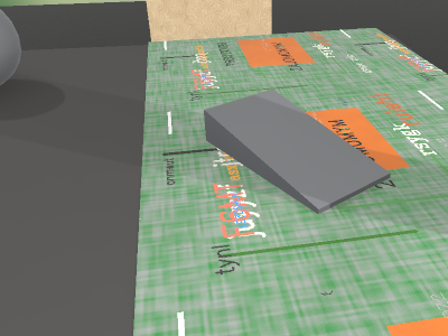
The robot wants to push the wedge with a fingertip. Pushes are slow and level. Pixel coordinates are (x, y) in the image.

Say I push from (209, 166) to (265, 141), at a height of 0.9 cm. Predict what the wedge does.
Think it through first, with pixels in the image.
In the image, it goes mostly right.
The center of mass is at (277, 139).
The push's line passes through the center of mass.
Pushing right, through the center of mass, slides it with almost no turn.
Answer: It slides along with almost no turn.
